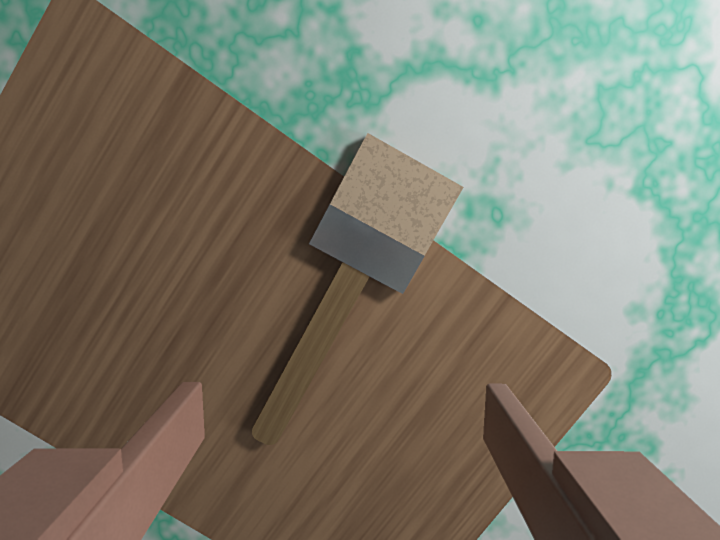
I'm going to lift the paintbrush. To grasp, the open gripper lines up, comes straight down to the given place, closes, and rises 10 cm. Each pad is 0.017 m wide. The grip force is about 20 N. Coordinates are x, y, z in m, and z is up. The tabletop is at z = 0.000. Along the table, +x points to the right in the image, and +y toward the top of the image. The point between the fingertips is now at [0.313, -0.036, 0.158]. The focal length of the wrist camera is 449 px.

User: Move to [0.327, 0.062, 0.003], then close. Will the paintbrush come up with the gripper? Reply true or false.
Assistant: false

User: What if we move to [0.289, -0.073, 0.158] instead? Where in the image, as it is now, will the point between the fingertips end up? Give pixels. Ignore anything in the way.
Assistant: [260, 531]

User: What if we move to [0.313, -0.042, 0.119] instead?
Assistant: [347, 373]

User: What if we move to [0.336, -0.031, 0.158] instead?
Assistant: [427, 395]

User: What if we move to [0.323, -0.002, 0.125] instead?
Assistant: [374, 269]
